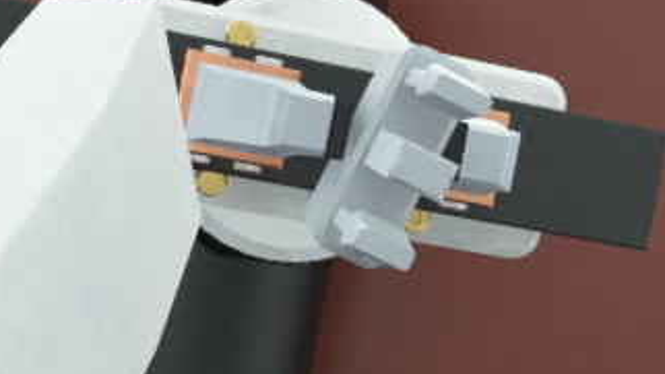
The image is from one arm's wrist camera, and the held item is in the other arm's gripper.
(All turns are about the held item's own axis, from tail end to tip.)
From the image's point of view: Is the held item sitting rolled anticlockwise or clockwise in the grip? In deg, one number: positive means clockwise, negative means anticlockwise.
16
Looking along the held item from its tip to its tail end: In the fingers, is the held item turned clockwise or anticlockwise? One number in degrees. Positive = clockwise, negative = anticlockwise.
16
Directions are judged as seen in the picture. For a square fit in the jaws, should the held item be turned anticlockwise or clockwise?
Anticlockwise
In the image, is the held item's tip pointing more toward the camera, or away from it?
Toward
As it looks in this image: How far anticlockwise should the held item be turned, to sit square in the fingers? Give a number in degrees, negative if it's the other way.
16
